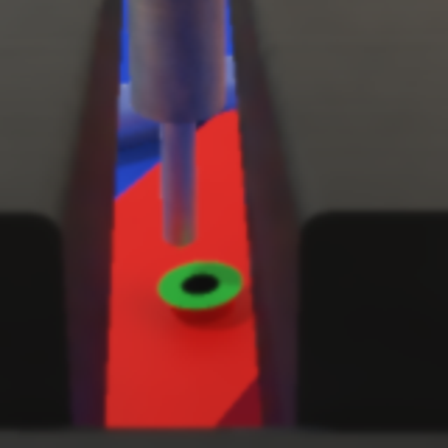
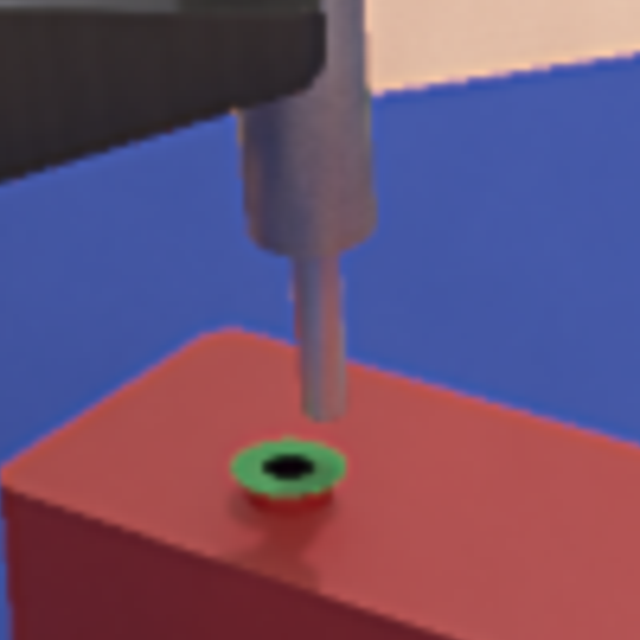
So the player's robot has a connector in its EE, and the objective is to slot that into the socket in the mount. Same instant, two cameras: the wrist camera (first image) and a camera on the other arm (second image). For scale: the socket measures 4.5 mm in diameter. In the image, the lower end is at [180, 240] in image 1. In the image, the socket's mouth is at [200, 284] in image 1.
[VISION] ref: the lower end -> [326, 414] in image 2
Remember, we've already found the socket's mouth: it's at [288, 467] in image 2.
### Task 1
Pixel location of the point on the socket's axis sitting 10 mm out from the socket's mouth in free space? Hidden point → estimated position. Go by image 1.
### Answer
[189, 206]
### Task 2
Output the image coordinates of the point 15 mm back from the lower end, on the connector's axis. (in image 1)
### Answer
[178, 124]
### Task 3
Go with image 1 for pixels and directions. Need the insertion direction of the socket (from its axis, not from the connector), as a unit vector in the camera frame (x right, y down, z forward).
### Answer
[0.14, 0.94, 0.30]
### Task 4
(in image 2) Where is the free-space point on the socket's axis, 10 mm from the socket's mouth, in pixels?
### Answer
[287, 359]
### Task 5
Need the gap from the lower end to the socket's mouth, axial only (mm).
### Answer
4.1
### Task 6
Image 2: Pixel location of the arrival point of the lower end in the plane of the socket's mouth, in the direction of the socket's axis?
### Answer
[326, 457]
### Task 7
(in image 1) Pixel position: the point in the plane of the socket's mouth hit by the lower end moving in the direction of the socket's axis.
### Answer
[184, 271]
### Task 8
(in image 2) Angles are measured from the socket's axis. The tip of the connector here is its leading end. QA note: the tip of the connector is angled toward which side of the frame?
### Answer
Right
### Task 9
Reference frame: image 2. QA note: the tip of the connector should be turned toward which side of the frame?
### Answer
Left
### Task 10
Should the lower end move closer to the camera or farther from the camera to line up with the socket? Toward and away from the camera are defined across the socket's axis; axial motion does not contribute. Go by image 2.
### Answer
Closer
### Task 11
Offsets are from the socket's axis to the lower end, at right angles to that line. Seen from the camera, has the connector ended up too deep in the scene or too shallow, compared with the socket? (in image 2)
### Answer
Too deep
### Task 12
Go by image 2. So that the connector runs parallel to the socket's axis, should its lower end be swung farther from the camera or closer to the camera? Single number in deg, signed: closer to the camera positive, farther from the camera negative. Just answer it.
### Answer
6.1
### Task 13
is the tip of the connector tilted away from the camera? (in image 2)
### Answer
yes
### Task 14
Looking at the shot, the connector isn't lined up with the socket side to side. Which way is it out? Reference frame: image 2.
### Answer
Right
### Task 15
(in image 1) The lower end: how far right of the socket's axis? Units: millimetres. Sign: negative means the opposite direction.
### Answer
-1.6
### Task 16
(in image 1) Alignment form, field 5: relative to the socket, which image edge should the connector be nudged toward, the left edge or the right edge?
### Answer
Right edge
